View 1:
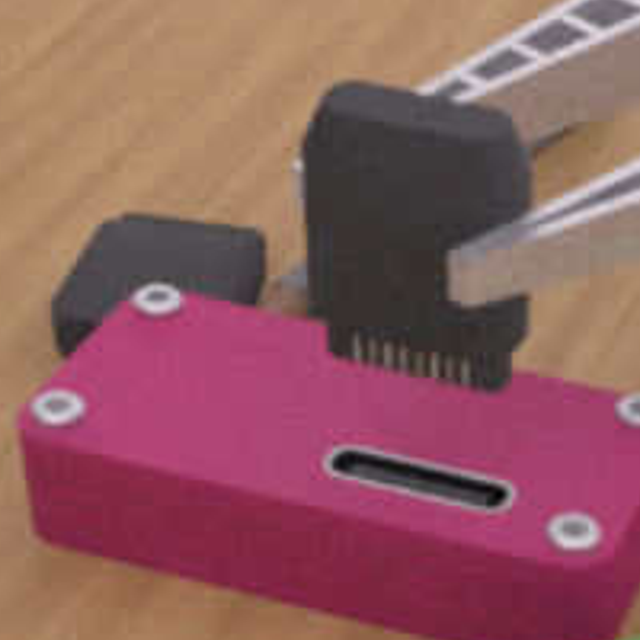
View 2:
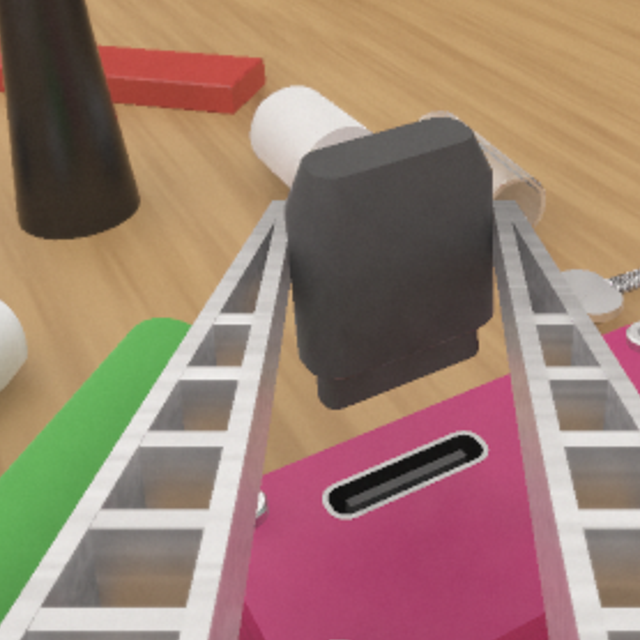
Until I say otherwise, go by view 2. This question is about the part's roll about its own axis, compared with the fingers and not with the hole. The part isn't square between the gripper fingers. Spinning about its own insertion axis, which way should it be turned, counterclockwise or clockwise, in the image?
clockwise

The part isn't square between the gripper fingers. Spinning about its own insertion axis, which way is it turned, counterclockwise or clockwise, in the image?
counterclockwise

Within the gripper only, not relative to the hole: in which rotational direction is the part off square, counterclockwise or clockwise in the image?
Counterclockwise
